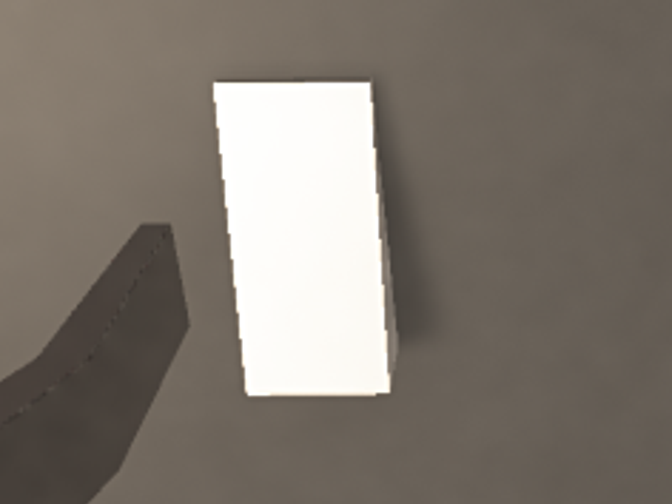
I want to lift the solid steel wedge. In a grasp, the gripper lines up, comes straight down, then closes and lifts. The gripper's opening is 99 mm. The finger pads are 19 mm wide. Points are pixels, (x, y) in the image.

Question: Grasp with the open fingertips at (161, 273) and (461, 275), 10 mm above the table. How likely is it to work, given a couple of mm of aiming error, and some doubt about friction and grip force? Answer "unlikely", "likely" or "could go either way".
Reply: likely
